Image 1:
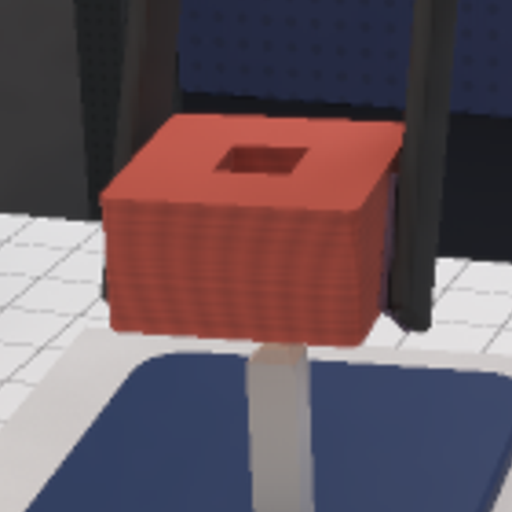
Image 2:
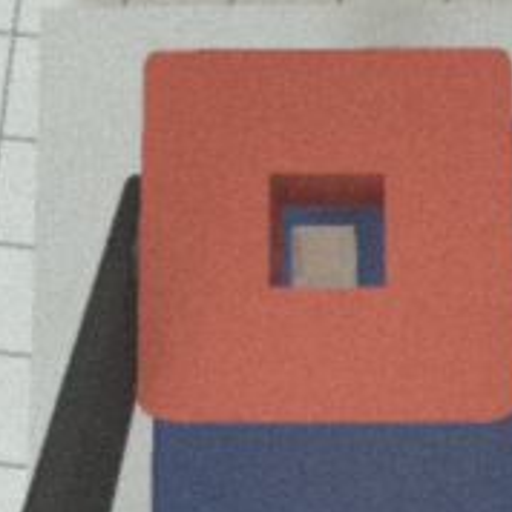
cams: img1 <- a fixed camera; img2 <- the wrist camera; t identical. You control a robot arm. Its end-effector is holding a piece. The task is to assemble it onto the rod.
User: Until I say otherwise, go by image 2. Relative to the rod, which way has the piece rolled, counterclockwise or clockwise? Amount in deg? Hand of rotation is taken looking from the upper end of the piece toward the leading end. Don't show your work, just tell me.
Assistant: 0 degrees
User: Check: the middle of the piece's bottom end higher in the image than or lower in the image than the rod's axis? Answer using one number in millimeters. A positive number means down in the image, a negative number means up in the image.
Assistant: 1.3
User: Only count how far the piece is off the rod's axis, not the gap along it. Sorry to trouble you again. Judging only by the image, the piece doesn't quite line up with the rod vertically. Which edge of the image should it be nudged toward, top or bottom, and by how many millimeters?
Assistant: Top, 1.3 mm
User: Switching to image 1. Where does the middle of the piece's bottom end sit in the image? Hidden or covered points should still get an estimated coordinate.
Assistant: [266, 291]
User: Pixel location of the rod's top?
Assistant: [276, 344]
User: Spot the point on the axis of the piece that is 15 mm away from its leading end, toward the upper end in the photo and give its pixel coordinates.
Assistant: [262, 192]
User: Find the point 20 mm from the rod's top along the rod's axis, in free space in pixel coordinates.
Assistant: [270, 213]
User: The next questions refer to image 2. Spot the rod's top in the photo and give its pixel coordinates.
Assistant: [322, 255]
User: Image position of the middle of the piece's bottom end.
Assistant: [332, 257]
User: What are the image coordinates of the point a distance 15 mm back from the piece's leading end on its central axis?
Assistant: [328, 237]
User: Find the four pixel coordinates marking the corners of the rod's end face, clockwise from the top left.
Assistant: [304, 237], [340, 237], [340, 273], [303, 273]
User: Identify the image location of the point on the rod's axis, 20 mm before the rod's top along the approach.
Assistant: [314, 228]
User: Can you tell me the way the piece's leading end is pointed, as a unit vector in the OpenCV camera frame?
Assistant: [0.03, 0.13, 0.99]
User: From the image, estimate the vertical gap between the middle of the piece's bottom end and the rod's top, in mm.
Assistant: 7.5 mm
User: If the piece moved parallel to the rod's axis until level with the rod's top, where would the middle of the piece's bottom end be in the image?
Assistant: [334, 266]
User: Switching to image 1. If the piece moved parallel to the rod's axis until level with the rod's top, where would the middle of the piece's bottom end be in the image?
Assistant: [269, 340]
